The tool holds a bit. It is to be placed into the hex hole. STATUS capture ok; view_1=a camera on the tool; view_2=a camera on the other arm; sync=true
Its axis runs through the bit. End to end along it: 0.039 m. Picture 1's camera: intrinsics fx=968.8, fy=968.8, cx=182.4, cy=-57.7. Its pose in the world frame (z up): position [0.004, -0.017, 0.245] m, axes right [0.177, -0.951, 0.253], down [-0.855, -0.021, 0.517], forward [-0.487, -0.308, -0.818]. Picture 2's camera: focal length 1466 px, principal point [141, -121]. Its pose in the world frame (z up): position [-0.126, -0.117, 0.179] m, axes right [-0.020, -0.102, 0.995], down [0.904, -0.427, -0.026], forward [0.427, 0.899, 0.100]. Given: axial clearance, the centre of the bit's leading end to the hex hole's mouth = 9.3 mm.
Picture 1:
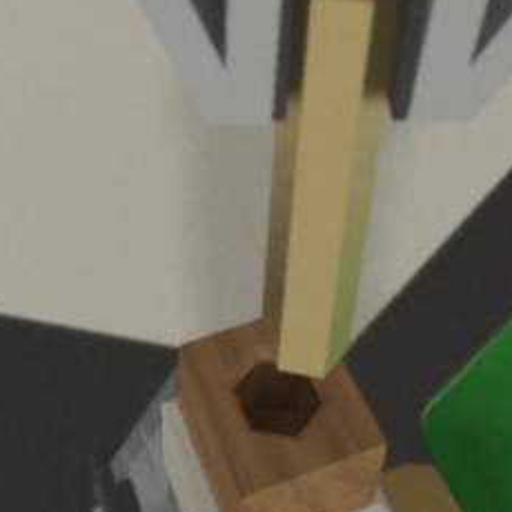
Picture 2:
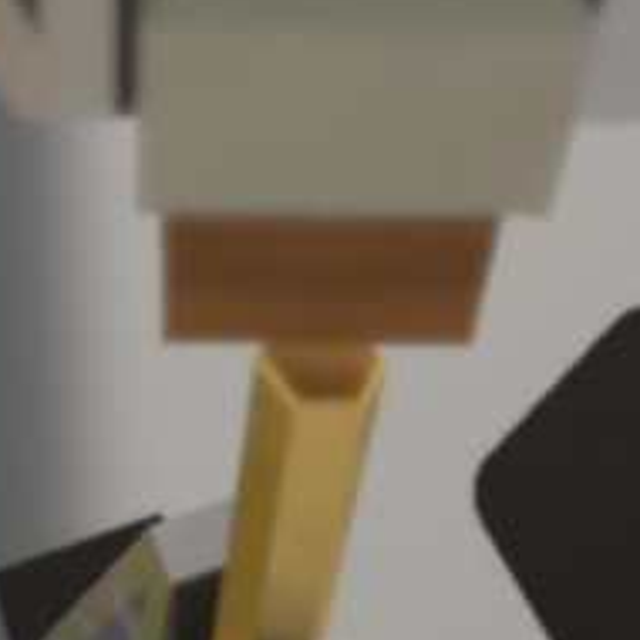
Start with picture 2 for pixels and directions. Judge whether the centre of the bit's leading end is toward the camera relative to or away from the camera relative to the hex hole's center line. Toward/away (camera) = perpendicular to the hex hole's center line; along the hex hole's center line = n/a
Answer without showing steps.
Toward
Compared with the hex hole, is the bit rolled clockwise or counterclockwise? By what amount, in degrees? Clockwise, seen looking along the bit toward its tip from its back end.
Clockwise, 1°
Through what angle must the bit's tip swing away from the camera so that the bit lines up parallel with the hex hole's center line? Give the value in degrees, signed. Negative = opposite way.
-2
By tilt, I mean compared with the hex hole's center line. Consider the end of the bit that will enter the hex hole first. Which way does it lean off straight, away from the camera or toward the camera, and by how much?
Away from the camera, 2°
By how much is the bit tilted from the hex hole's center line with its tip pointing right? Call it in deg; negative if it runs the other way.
1
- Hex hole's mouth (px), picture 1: [278, 391]
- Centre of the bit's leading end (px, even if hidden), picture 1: [303, 343]
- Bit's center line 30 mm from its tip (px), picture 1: [333, 76]
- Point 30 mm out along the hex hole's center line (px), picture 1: [297, 166]
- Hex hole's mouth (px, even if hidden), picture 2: [303, 233]
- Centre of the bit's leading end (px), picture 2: [322, 357]
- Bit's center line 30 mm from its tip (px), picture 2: [271, 628]
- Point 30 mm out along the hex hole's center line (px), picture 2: [266, 531]
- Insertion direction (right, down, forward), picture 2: [0.02, -0.80, -0.59]
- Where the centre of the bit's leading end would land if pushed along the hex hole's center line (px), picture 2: [337, 251]
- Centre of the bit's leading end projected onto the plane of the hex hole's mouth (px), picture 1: [297, 403]
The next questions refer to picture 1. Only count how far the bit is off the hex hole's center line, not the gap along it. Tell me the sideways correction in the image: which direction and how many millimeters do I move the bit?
Left, 1.9 mm
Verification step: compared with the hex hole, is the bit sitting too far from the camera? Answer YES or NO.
NO
